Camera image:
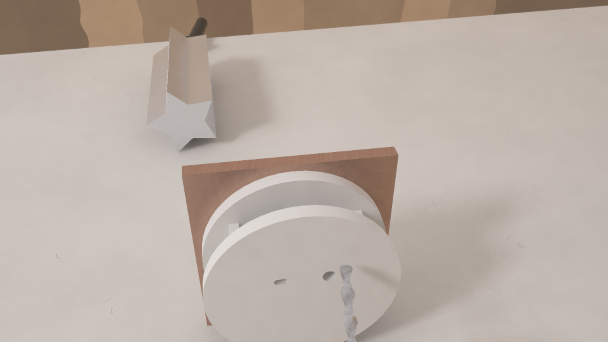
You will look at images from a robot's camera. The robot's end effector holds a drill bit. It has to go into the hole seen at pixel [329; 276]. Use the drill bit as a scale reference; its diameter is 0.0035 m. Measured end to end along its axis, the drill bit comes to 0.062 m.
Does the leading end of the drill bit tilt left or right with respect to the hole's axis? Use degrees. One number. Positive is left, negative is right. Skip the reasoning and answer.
-9
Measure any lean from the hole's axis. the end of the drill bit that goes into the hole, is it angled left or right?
right
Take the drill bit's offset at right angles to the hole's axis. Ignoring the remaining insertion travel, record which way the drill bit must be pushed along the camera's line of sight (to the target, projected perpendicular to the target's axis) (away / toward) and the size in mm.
Away, 6.0 mm
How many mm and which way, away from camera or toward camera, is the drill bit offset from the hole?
6.0 mm toward the camera.
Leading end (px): (345, 266)
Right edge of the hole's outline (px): (336, 274)
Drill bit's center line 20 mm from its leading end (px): (351, 327)
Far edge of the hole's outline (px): (330, 280)
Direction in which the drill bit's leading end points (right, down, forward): [0.00, -0.60, 0.80]
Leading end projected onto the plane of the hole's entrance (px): (343, 257)
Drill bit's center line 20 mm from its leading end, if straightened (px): (364, 326)
